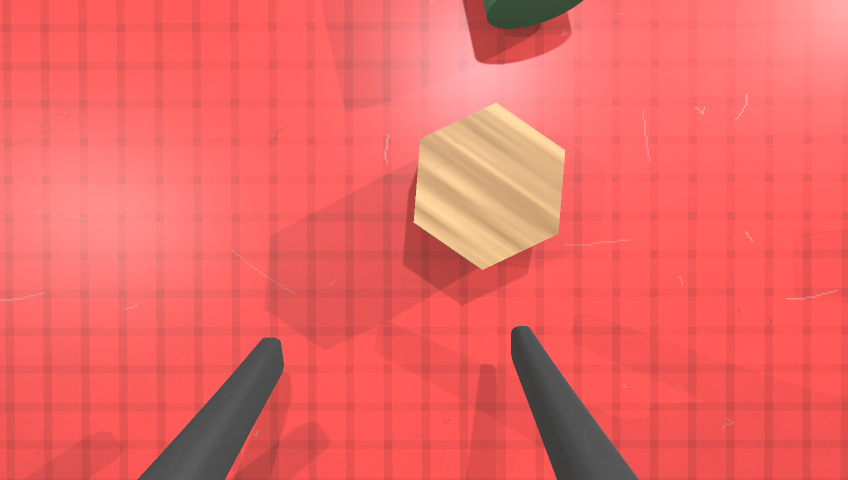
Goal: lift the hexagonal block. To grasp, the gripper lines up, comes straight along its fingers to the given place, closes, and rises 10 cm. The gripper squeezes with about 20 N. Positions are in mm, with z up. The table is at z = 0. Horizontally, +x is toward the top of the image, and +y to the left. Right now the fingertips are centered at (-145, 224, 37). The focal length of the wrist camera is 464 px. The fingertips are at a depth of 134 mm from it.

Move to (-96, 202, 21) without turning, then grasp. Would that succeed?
Yes

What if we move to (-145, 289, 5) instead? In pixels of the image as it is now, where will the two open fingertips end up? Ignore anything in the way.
(129, 331) and (313, 322)

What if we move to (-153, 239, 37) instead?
(232, 380) and (461, 370)

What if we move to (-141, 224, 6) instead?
(309, 319) and (495, 310)

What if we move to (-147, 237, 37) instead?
(238, 359) and (467, 349)

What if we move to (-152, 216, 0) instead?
(335, 348) and (515, 339)

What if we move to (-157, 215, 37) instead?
(313, 395) and (541, 385)
